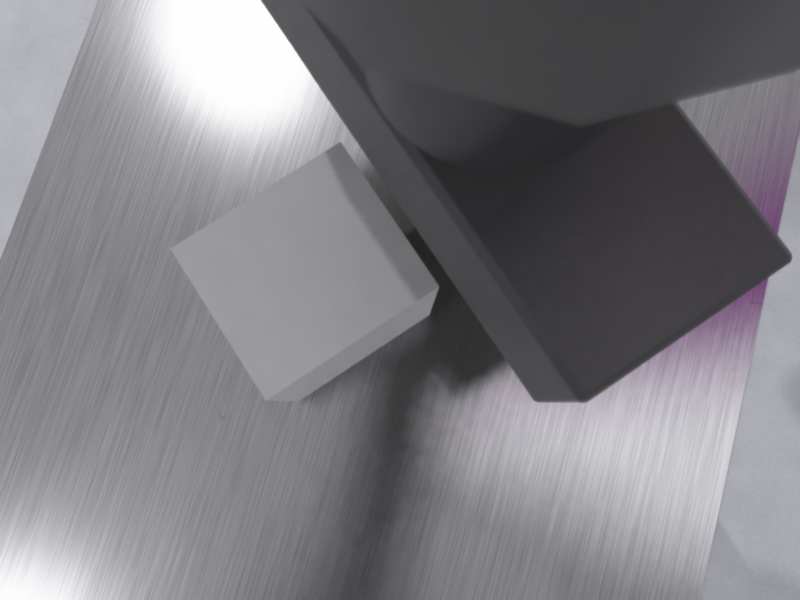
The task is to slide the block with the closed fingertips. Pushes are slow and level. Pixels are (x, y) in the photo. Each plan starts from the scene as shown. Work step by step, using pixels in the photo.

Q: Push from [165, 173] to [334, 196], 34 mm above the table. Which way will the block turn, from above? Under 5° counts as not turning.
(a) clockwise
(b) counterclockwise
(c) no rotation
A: Center of mass: [317, 286]
Looking along the push, its line passes 23 mm left of the center of mass.
Pushing on the left turns it clockwise.
Answer: a

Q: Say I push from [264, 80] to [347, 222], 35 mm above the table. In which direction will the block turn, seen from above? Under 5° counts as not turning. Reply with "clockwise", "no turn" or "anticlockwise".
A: Center of mass: [317, 286]
Looking along the push, its line passes 15 mm left of the center of mass.
Pushing on the left turns it clockwise.
Answer: clockwise
